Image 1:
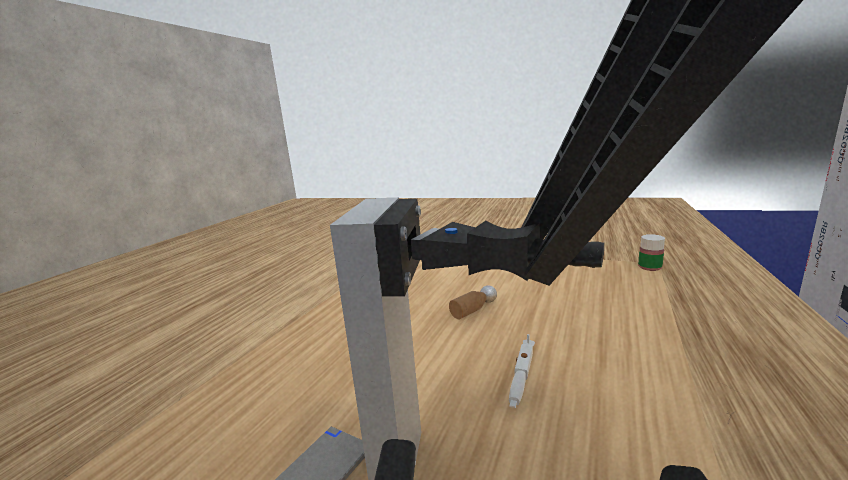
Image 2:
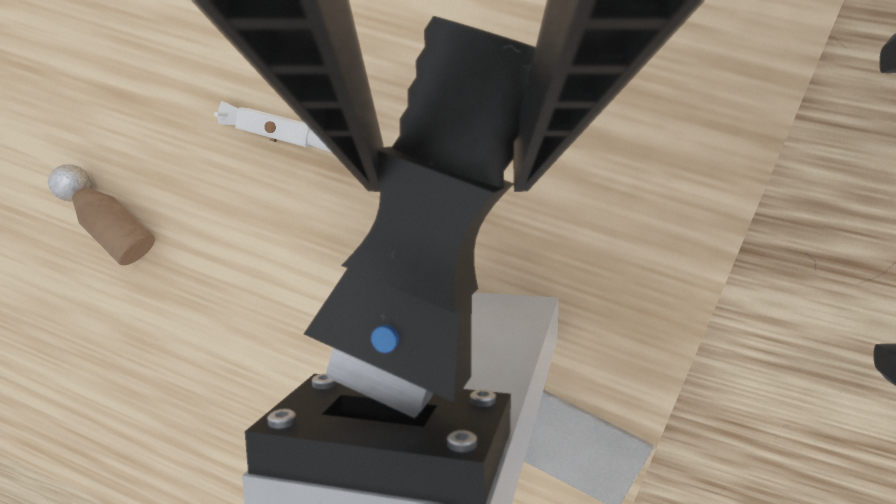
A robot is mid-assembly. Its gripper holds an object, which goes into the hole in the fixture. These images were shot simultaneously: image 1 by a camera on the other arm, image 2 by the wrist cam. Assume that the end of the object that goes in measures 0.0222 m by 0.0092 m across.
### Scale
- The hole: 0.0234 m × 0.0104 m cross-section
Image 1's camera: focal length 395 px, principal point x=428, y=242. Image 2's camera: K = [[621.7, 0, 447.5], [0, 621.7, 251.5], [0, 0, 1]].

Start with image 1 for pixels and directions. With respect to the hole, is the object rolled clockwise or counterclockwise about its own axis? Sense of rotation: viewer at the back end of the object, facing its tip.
Clockwise
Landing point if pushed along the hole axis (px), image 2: x=379, y=407
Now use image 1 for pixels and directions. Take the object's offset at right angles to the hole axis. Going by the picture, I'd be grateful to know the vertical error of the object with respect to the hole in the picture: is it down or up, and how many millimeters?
Down, 1 mm
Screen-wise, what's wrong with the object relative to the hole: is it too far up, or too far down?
It's too far down on the screen.
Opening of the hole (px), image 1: x=412, y=241
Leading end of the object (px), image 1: x=422, y=243
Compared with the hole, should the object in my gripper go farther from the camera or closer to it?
It should go closer to the camera.
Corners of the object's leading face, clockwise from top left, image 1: x=410, y=239, x=431, y=228, x=432, y=246, x=412, y=258
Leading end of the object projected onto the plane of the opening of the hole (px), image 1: x=412, y=243
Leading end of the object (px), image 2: x=378, y=389
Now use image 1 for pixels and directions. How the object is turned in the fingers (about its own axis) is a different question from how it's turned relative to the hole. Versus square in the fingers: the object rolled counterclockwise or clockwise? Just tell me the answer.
Clockwise
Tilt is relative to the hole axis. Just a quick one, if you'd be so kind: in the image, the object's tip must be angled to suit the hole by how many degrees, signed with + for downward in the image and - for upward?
+5°
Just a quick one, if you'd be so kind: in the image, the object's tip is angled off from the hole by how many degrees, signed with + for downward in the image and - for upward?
-5°
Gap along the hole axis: 4 mm
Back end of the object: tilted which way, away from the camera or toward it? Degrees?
Toward the camera, 18°
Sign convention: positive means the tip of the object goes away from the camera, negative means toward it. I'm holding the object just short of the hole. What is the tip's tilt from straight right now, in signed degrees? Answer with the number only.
18
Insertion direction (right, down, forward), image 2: [0.01, 0.98, 0.20]
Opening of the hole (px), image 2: x=380, y=409
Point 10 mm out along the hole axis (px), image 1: x=433, y=241
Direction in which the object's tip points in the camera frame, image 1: [-0.90, -0.06, 0.44]
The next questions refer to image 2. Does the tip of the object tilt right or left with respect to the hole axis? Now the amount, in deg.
17° left
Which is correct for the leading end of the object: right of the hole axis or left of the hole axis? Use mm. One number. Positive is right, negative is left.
0
